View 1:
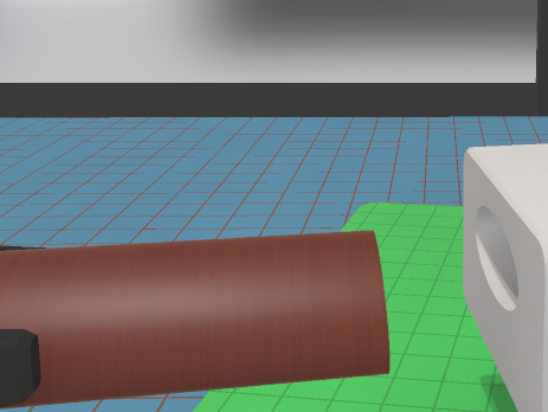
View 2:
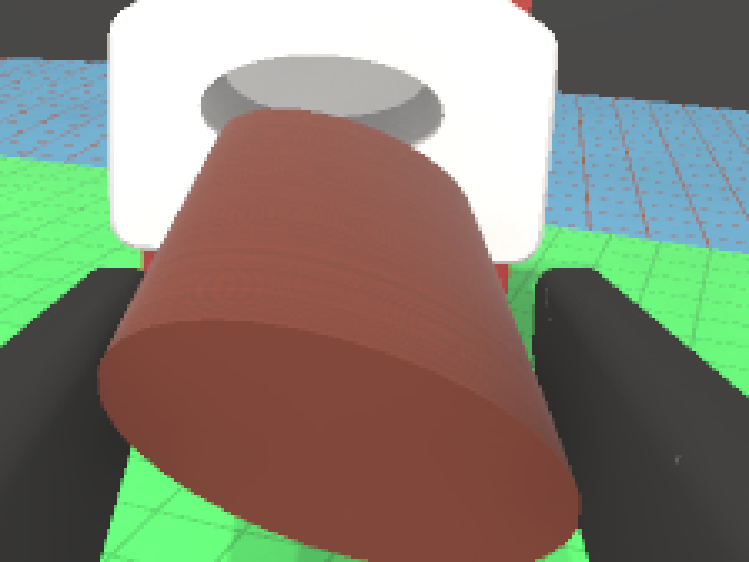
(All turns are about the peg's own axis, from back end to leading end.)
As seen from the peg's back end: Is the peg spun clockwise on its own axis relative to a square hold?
Yes
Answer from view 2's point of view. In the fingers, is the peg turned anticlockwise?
No
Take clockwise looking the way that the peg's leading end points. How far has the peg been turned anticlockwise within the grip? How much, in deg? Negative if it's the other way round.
-21
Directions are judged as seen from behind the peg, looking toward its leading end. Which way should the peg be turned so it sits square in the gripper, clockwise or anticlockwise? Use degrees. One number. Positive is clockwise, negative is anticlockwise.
-21
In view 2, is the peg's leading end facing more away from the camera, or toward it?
Away
